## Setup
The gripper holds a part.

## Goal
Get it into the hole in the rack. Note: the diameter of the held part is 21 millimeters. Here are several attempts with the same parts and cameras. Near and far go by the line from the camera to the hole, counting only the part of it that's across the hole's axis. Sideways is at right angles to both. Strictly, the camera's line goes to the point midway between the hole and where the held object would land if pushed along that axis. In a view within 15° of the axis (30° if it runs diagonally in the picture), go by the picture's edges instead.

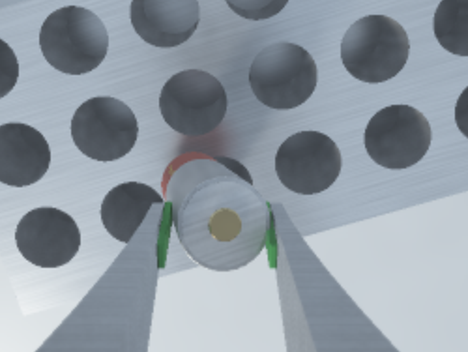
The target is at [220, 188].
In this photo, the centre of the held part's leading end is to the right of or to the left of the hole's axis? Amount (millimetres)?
Left, 9 mm

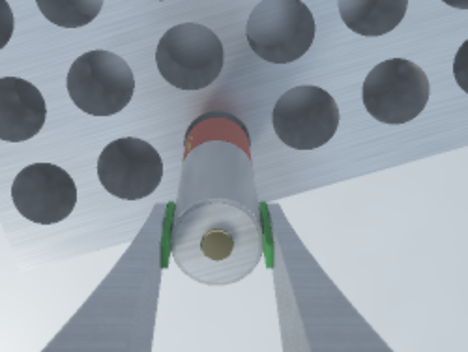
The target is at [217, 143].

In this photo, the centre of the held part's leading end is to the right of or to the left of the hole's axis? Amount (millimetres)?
0 mm

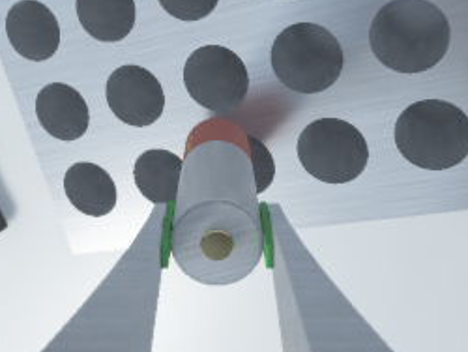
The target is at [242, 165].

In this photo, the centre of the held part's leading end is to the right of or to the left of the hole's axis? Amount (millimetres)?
Left, 8 mm

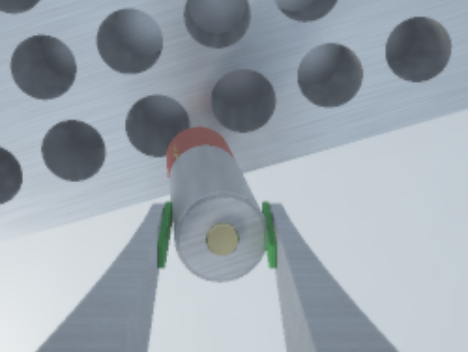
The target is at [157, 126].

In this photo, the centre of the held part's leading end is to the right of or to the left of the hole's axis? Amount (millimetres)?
Right, 15 mm

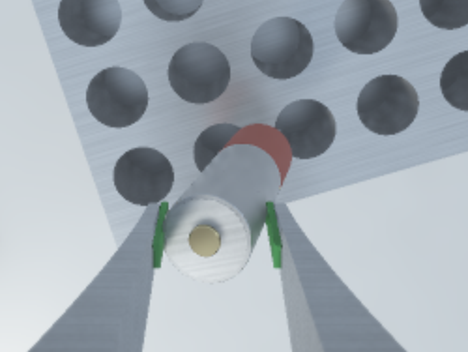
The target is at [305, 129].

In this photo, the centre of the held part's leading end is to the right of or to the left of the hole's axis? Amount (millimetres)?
Left, 18 mm

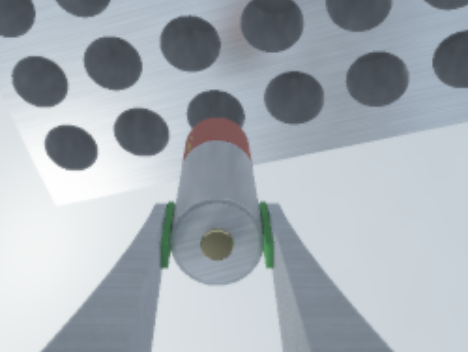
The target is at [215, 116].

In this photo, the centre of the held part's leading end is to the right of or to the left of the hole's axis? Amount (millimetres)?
Right, 3 mm

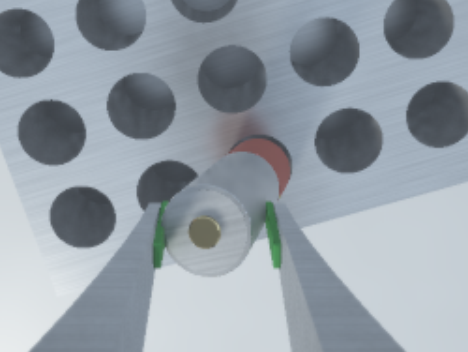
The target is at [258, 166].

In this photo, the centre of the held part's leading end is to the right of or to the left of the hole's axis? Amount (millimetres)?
0 mm

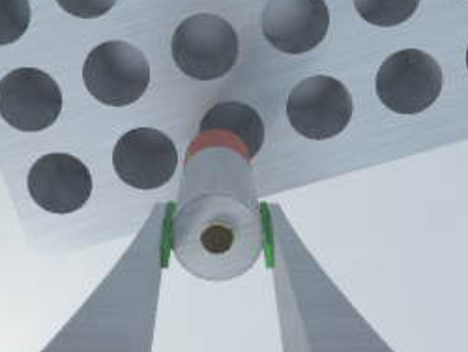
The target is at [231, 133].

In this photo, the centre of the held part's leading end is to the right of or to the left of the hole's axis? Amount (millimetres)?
Left, 5 mm
